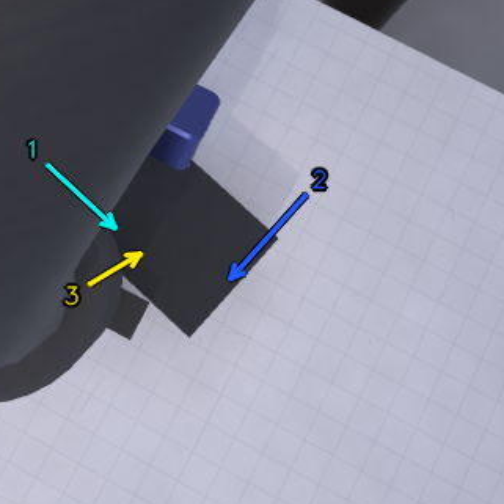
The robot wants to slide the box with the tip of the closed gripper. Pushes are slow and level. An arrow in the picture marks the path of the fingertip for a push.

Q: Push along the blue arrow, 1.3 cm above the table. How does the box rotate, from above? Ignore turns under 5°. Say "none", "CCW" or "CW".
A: CW
